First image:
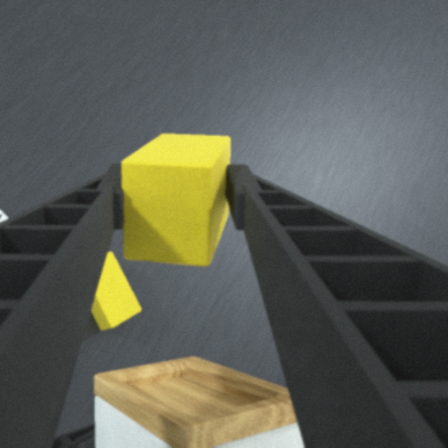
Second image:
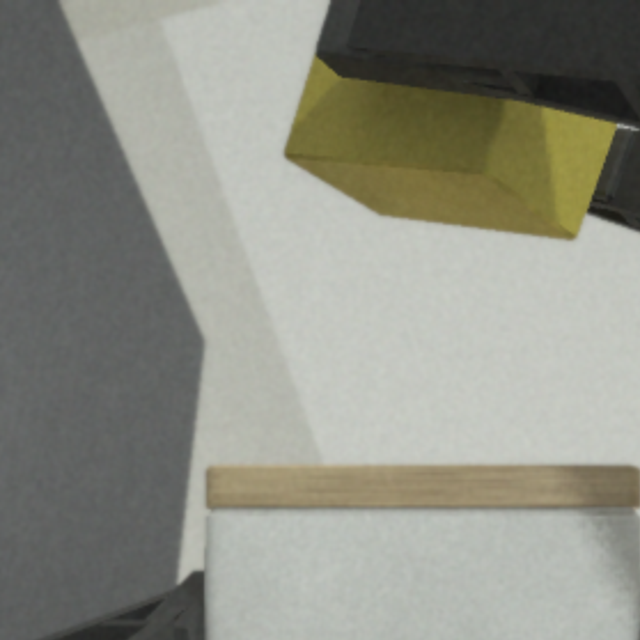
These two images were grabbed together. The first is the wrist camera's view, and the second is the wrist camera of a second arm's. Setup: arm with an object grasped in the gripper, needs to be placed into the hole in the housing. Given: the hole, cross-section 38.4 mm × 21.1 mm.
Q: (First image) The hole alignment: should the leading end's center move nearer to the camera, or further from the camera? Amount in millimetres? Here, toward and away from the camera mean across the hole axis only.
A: further, 0.1 mm

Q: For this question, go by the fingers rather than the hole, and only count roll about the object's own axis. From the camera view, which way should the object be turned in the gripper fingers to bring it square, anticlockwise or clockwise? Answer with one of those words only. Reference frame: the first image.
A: anticlockwise

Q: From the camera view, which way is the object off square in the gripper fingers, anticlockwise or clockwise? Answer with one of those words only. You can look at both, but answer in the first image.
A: clockwise

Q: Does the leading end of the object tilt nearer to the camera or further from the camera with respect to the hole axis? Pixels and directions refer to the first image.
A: further

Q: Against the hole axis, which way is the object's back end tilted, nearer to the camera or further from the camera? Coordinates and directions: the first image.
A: nearer

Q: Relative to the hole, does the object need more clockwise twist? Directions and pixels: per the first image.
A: No.

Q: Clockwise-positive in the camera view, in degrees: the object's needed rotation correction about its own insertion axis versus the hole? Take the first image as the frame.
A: -42°

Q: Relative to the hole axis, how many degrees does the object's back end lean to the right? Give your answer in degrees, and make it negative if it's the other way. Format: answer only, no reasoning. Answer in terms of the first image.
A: 3

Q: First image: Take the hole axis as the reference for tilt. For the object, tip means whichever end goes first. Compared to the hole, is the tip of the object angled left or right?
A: Left.

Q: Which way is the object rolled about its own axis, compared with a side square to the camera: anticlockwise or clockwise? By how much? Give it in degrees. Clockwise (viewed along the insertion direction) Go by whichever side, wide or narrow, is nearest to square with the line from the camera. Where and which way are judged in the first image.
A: clockwise, 11°
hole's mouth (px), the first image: (189,383)
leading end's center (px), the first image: (181,235)
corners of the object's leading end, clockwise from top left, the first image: (162,211), (227,215), (207,266), (125,259)
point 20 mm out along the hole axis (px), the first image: (185,300)
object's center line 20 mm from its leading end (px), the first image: (182,158)
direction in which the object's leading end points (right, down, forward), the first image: [0.00, 0.98, 0.22]
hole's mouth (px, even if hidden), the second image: (423,481)
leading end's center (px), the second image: (423,198)
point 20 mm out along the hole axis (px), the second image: (423,326)
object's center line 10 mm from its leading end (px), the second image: (449,121)
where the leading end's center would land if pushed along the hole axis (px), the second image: (423,481)
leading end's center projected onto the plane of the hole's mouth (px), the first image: (188,384)

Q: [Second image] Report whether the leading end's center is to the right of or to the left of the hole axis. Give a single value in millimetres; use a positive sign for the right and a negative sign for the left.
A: 0.0

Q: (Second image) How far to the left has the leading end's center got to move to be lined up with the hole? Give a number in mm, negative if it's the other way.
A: 0.0
